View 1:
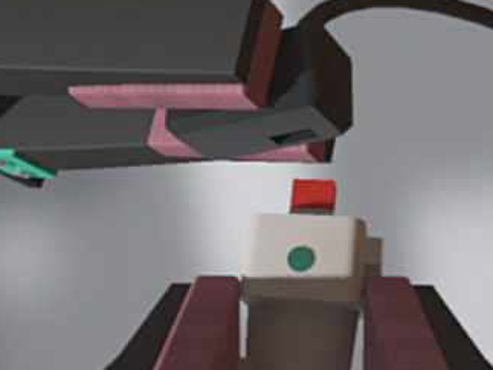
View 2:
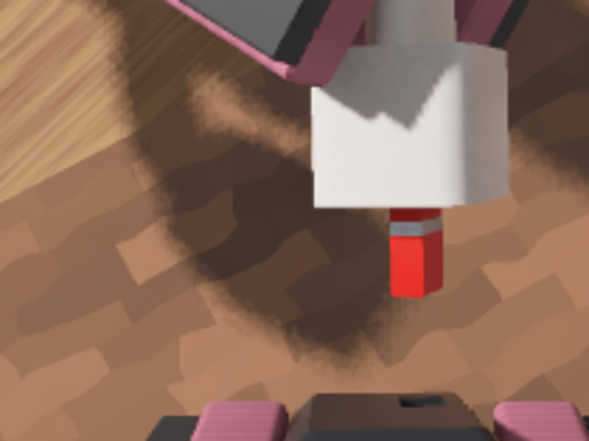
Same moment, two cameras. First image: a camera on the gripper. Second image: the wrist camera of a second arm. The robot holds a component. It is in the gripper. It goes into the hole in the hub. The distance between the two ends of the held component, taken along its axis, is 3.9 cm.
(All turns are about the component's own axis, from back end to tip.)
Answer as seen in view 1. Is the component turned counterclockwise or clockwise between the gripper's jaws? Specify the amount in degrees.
8° counterclockwise
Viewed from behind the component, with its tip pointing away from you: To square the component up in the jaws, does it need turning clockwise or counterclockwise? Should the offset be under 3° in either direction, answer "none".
clockwise
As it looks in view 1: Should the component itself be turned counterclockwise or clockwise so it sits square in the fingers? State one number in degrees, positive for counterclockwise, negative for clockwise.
-8
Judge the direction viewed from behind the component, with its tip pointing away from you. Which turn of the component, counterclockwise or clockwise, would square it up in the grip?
clockwise
